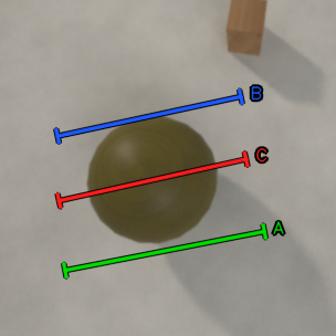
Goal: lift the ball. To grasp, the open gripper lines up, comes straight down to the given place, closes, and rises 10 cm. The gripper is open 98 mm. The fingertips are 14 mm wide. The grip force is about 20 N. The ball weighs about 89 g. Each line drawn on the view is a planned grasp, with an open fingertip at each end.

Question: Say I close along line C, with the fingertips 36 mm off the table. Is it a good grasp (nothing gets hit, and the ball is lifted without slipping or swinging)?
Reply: Yes
